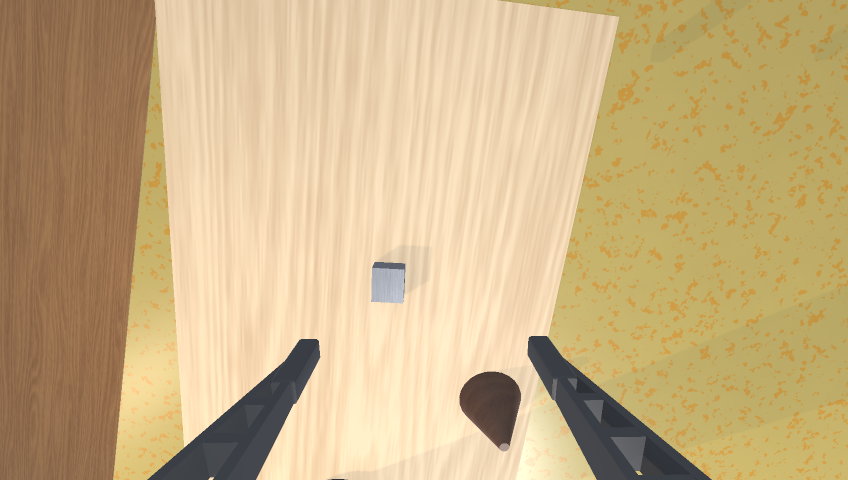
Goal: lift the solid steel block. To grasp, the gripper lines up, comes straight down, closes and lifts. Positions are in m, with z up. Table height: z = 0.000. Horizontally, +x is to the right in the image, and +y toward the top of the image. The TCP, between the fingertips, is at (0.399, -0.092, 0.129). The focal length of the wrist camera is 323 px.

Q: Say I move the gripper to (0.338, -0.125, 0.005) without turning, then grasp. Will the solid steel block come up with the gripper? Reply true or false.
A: false
